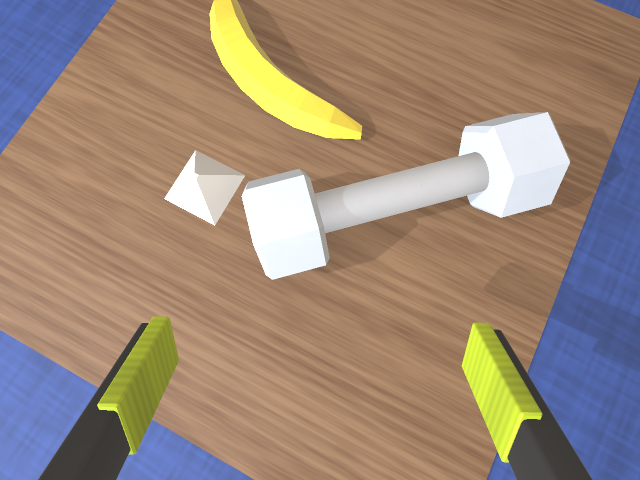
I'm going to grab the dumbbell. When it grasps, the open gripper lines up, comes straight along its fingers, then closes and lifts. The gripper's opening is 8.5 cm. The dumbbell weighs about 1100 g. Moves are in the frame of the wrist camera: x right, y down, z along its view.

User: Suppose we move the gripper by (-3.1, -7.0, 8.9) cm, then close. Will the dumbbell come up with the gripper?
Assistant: No.

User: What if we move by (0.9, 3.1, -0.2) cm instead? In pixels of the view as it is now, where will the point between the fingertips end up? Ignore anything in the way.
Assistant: (350, 451)

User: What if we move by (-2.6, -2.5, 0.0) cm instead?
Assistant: (230, 256)

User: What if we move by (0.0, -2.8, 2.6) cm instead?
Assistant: (320, 244)

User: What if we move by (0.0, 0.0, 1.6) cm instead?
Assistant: (320, 328)

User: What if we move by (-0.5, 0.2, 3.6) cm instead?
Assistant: (307, 321)

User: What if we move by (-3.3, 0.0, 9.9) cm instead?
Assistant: (262, 293)

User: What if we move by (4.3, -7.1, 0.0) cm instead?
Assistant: (466, 97)
